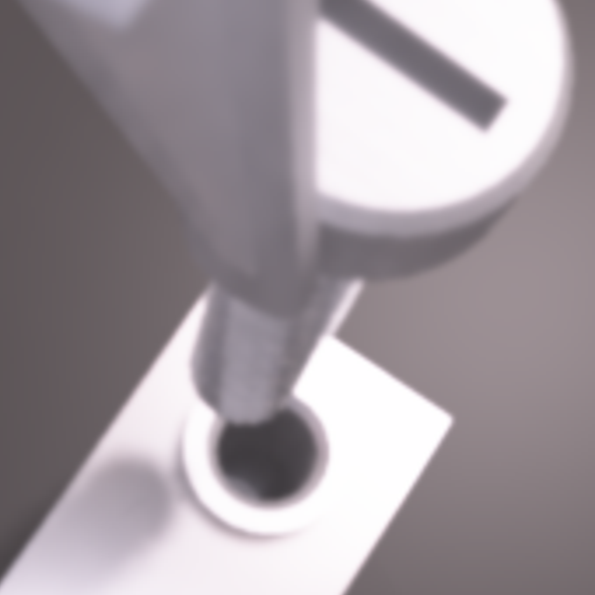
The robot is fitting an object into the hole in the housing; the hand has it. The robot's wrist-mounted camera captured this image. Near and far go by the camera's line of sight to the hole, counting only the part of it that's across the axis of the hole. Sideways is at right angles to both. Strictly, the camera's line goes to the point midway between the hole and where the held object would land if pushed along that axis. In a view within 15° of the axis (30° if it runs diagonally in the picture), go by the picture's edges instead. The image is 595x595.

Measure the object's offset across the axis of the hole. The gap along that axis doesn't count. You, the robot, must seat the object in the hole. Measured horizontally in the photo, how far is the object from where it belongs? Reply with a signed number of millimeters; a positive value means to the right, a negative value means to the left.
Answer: -9 mm
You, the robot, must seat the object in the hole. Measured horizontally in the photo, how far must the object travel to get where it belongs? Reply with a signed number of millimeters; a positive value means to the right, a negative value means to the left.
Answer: +9 mm
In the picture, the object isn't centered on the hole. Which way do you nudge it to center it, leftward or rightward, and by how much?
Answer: Rightward, 9 mm
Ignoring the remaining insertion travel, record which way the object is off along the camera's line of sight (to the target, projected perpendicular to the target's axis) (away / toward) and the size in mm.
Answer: Away, 1 mm
